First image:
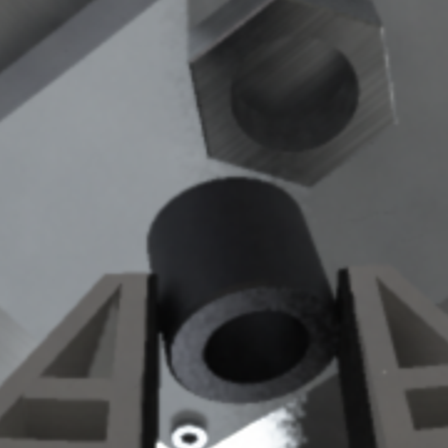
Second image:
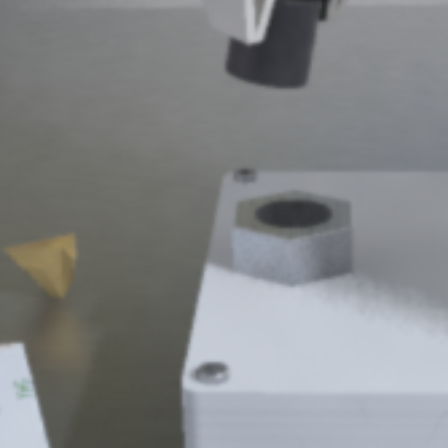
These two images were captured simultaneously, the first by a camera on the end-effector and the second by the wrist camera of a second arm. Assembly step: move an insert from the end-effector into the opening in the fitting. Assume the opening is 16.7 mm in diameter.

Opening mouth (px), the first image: [294, 95]
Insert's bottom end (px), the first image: [226, 239]
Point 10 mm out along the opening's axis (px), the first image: [301, 129]
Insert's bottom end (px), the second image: [266, 75]
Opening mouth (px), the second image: [293, 213]
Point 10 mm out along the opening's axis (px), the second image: [293, 168]
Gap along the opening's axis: 32.4 mm
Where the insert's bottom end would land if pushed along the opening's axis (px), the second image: [268, 228]
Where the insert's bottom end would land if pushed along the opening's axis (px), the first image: [219, 108]

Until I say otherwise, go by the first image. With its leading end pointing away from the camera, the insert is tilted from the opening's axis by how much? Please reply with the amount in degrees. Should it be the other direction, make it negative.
-8.1

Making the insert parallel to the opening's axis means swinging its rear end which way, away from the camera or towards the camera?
Towards

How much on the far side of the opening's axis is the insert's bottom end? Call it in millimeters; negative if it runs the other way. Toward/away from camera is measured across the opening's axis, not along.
0.5

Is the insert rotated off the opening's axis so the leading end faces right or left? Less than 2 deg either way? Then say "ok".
Left

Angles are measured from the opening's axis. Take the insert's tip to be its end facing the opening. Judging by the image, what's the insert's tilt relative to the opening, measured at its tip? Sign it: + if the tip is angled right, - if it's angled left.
-6.9°

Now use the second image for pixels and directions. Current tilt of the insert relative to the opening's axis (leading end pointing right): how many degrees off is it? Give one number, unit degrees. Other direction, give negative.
-10.5

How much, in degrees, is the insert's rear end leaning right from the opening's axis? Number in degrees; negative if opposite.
10.5
